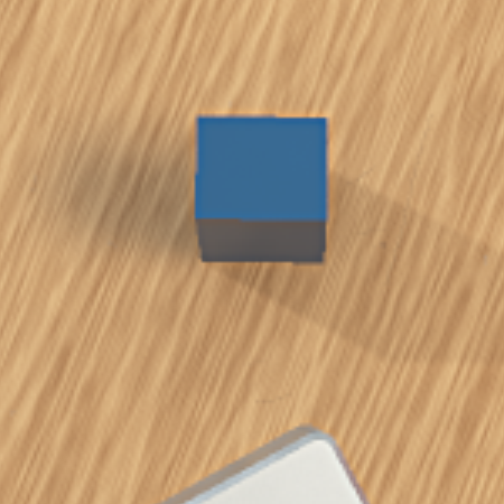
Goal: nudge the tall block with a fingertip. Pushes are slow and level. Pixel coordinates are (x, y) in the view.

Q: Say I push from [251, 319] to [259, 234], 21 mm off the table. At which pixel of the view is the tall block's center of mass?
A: [262, 191]

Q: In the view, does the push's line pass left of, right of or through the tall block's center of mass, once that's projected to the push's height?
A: Through it

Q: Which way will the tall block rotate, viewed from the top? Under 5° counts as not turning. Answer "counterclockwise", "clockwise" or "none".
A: none
